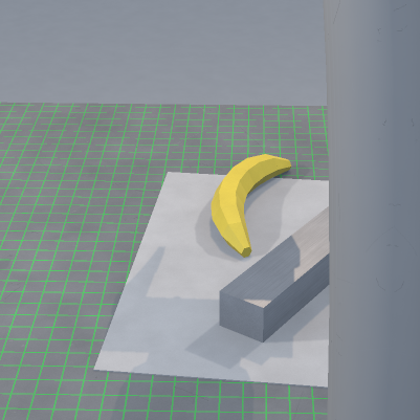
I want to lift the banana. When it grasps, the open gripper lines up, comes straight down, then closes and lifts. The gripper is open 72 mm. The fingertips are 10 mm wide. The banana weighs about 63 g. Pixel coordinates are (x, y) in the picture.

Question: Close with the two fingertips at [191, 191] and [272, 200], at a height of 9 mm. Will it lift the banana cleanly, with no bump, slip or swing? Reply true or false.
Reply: true
